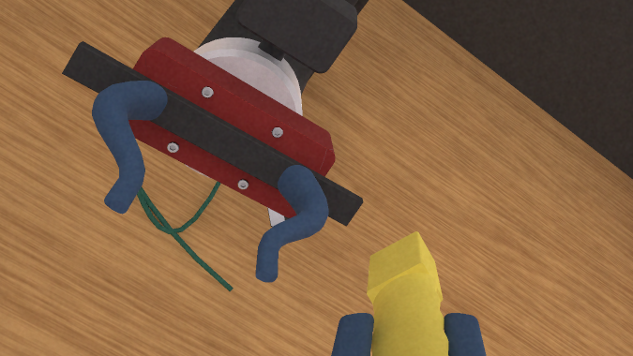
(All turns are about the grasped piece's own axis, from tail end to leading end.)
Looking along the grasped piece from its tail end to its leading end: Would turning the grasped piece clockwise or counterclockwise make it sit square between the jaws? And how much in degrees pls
clockwise, 29 degrees

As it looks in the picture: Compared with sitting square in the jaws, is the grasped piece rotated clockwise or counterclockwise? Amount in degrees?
counterclockwise, 29 degrees

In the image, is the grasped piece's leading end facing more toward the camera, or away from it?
away
